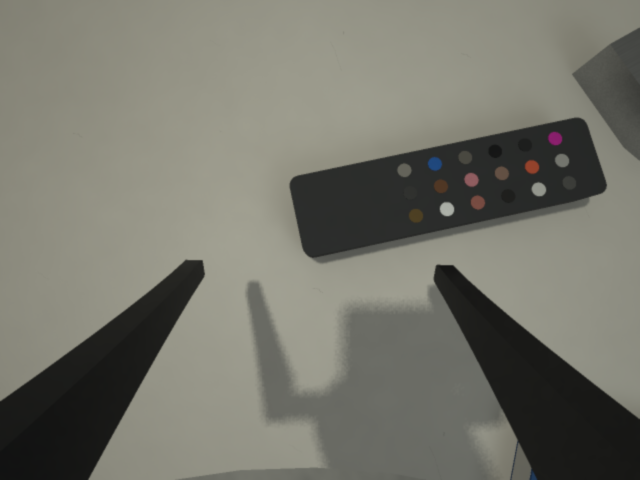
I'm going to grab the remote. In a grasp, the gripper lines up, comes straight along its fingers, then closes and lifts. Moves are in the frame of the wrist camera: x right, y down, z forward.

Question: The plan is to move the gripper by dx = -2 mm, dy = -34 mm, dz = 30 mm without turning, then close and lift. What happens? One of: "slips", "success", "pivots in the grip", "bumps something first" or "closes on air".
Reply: closes on air
